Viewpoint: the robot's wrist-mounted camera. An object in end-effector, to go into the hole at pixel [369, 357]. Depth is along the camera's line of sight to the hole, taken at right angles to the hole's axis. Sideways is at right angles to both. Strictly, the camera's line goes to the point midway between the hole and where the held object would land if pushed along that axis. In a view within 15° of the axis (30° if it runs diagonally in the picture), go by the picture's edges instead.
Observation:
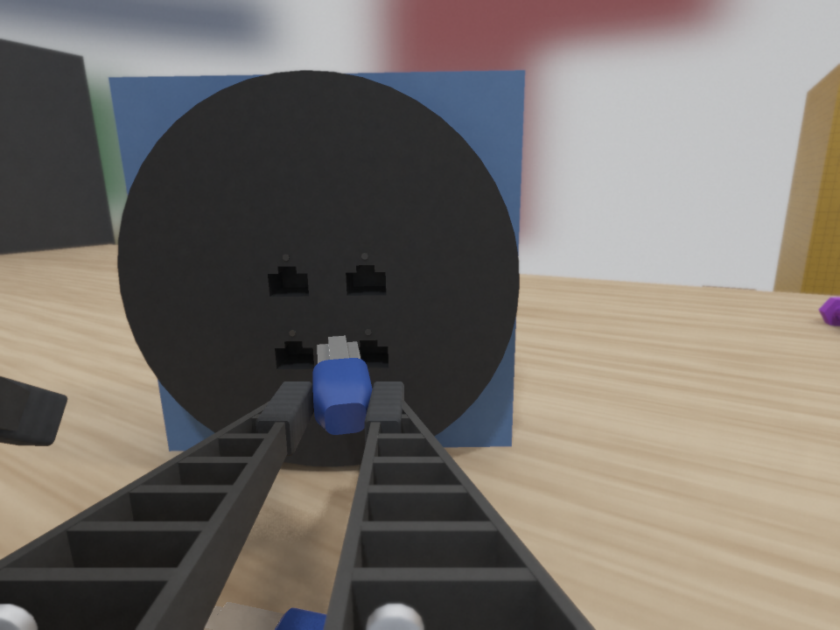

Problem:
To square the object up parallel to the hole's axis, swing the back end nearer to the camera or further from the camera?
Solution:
Nearer
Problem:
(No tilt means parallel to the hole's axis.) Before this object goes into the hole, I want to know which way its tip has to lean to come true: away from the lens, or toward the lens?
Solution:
Away from the lens
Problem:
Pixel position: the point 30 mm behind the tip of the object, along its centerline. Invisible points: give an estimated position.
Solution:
(344, 410)
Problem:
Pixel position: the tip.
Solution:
(337, 352)
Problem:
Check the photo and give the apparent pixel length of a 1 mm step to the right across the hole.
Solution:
3.1
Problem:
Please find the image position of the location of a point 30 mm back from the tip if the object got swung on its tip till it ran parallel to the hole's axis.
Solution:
(316, 394)
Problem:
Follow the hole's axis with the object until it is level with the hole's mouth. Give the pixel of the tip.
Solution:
(343, 341)
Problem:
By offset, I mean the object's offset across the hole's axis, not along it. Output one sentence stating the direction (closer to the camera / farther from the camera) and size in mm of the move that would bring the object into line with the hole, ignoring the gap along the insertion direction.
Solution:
Move it 2.1 mm farther from the camera.
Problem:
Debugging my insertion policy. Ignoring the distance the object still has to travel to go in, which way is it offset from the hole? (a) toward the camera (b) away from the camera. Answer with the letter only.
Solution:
a
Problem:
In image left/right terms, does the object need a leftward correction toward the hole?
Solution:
No
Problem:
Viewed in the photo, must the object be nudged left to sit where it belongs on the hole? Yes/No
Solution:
No
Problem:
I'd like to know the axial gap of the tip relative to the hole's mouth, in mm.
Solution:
11.5 mm
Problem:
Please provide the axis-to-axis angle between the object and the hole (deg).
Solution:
15.0°
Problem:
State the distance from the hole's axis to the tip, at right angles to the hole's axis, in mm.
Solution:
9.8 mm
